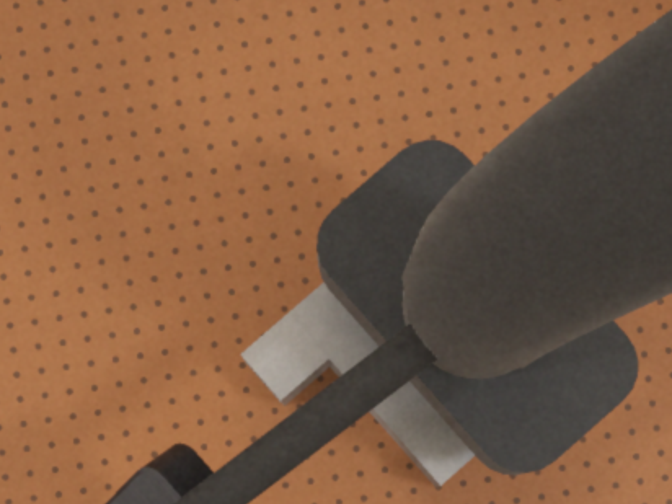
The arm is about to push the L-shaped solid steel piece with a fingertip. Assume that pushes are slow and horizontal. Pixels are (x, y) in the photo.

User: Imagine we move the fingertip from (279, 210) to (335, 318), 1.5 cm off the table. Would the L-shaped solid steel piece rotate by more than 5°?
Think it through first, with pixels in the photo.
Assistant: In the photo, it goes mostly down.
The center of mass is at (364, 377).
The push's line passes through the center of mass.
Pushing down, through the center of mass, slides it with almost no turn.
Answer: No.
